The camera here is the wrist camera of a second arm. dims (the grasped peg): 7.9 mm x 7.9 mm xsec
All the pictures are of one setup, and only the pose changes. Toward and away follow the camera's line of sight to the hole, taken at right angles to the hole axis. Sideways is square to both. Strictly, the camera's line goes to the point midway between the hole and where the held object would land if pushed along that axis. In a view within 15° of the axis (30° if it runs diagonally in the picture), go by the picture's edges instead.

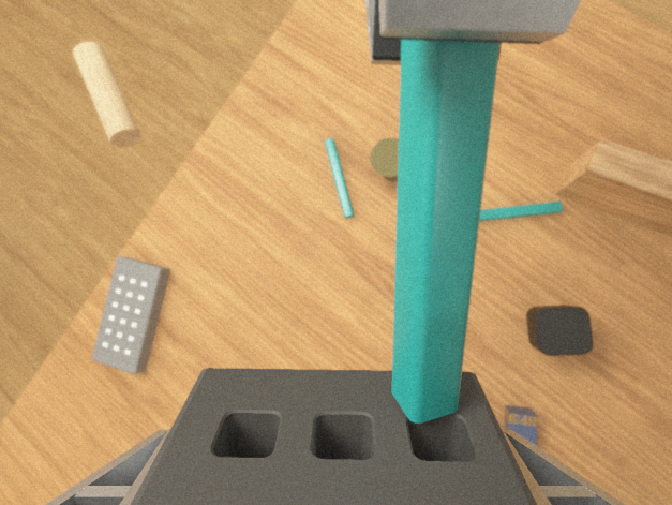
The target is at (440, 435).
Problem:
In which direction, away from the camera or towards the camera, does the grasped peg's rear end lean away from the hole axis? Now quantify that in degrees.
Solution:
4° towards
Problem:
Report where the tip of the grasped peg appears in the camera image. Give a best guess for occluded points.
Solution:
(423, 401)

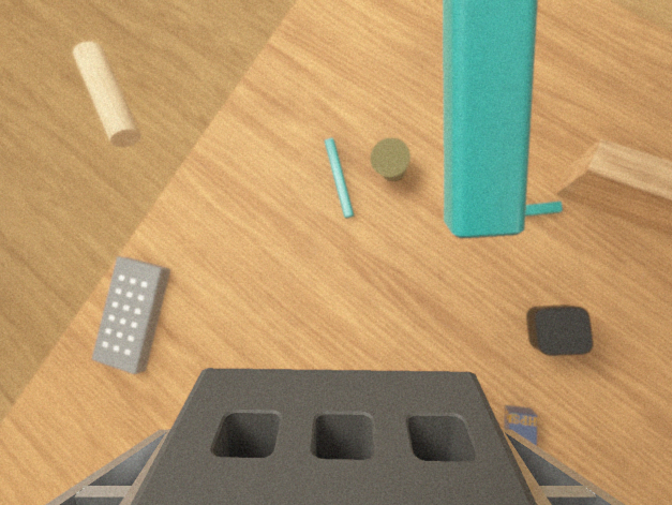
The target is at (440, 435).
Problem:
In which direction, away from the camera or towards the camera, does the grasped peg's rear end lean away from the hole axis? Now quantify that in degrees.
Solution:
0°
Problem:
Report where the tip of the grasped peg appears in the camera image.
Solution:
(481, 228)

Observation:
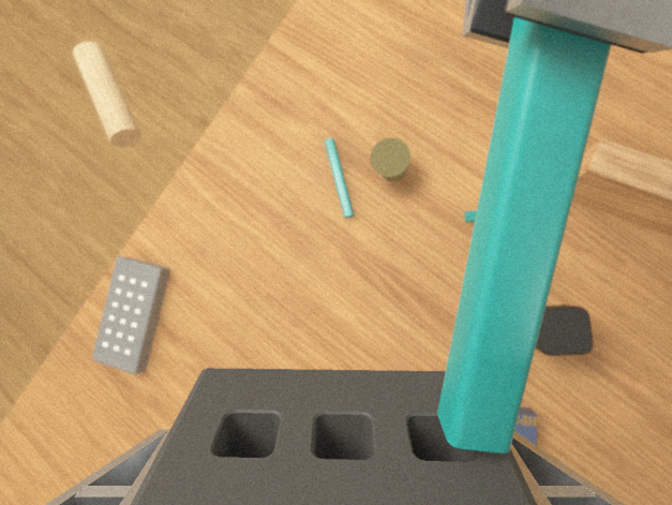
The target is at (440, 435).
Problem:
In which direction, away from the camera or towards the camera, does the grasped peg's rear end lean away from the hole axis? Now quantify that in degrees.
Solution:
8° away
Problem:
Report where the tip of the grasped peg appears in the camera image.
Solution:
(471, 432)
